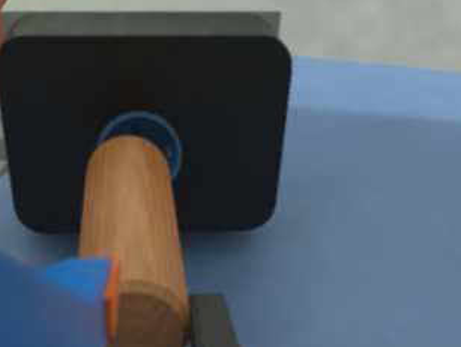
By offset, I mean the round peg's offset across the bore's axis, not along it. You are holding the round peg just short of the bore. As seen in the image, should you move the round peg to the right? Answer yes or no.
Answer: Yes

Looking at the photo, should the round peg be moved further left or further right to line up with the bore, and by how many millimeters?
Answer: Further right, 4 mm

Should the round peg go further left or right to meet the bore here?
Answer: right

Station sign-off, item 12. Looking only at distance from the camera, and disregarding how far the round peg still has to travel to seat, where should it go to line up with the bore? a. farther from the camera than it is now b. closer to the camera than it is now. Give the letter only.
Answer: a
